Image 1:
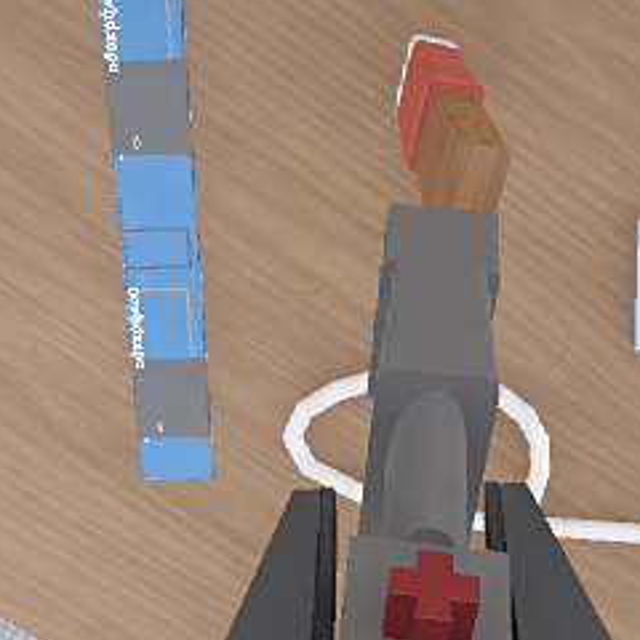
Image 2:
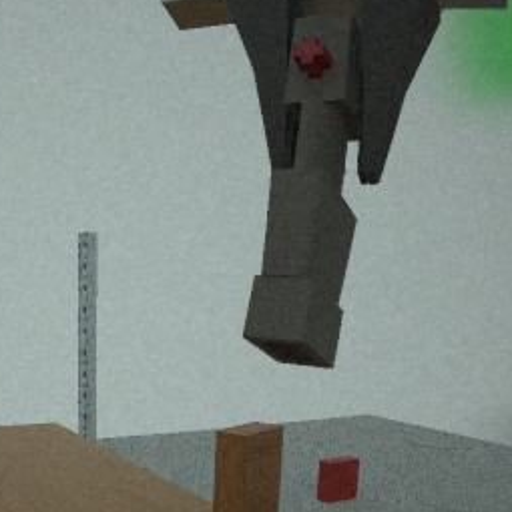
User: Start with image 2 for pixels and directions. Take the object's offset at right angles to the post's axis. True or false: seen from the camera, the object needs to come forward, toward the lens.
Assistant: True
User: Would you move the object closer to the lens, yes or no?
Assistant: Yes
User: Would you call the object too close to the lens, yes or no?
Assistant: No
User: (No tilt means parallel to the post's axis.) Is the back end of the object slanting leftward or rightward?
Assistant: It slants rightward.
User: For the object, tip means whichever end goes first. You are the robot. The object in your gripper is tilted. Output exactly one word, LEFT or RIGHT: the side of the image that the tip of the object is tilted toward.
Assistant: LEFT
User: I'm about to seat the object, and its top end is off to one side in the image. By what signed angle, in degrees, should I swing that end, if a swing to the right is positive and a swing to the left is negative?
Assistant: -10°
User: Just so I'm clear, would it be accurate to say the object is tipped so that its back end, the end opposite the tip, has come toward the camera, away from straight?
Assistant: No
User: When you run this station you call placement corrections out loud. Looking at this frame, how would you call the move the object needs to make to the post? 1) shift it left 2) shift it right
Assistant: 1
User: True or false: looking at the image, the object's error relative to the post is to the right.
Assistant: True
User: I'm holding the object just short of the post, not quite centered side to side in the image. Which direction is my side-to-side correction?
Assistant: Leftward.
